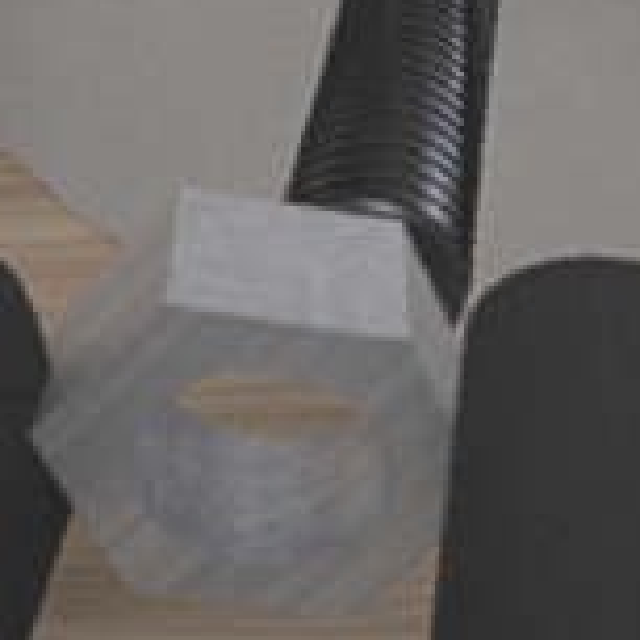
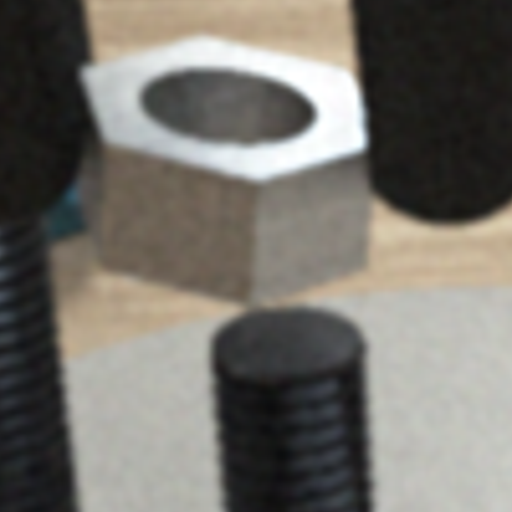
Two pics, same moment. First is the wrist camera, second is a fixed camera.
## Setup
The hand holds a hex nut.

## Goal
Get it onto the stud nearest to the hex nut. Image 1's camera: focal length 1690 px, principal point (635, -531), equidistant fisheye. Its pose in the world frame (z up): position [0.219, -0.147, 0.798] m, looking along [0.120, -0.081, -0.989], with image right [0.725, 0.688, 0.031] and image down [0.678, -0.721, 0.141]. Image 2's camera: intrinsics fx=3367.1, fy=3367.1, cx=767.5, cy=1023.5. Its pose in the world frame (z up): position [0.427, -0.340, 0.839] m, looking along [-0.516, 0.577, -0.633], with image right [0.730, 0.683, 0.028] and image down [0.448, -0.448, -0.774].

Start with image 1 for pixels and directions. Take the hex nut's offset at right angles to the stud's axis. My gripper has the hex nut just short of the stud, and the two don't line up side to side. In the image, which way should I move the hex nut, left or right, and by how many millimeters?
Right, 4.5 mm

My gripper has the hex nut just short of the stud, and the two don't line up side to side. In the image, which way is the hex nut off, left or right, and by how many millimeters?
Left, 4.5 mm

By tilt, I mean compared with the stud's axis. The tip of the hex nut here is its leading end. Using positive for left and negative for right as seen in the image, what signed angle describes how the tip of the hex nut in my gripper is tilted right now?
7°

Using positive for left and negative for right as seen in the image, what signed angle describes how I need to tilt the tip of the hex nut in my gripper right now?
-7°

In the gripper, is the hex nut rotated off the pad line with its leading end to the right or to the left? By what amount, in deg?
left, 9°

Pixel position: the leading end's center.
(266, 348)

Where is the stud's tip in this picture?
(366, 286)

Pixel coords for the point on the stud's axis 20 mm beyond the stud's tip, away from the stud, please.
(321, 525)

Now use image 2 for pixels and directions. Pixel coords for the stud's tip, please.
(287, 339)

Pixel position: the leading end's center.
(222, 236)

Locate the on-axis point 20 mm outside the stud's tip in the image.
(269, 82)

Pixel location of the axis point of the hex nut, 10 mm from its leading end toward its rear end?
(229, 108)

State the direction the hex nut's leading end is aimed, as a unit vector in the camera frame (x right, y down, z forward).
[-0.15, 0.76, 0.63]

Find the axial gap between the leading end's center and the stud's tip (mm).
7.6 mm

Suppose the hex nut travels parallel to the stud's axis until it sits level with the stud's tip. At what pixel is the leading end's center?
(229, 330)

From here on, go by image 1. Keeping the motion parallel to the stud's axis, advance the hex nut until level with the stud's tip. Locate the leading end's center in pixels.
(287, 268)

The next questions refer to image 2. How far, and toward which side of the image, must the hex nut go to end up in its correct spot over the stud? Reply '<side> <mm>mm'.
right 4.2mm

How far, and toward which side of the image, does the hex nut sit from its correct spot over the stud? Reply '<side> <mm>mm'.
left 4.2mm
